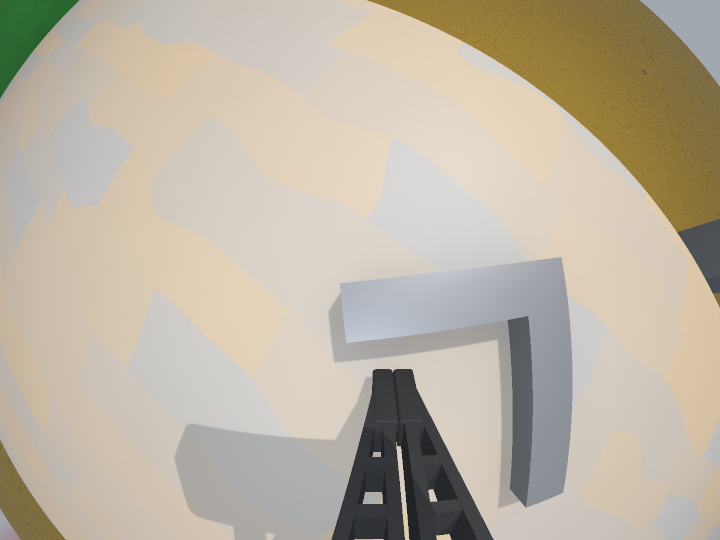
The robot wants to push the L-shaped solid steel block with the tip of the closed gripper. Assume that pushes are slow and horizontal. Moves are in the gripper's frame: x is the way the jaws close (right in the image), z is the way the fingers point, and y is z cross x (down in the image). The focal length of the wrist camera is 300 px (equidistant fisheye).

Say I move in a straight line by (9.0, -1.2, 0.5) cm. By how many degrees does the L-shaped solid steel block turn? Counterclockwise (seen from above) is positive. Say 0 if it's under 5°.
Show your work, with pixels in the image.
The push goes from (392, 381) to (587, 335).
In the image, it goes mostly right.
The center of mass is at (506, 359). Projected to the push's height, it's at (502, 358).
The push's line passes through the center of mass.
Pushing right, through the center of mass, slides it with almost no turn.
Answer: 0
